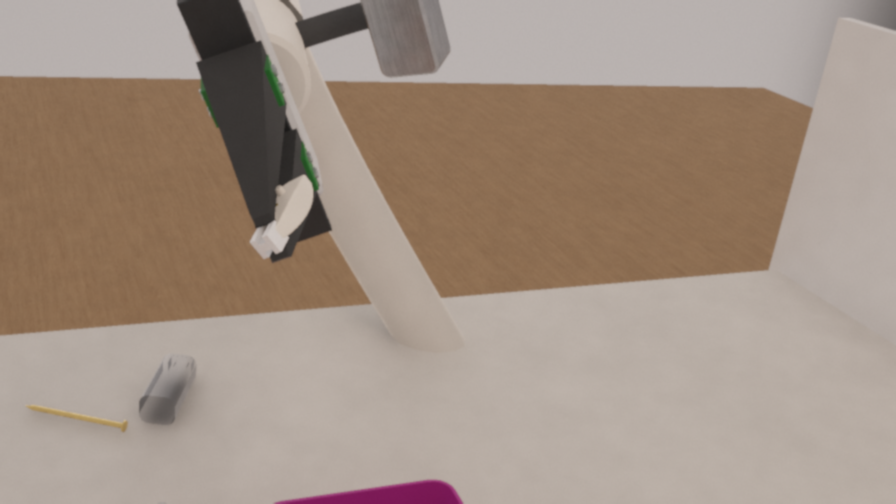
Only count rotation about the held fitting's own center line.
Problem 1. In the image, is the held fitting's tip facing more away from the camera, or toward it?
Toward
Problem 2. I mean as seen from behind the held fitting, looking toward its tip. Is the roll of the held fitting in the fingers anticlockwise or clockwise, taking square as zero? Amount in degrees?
Clockwise, 17.1°
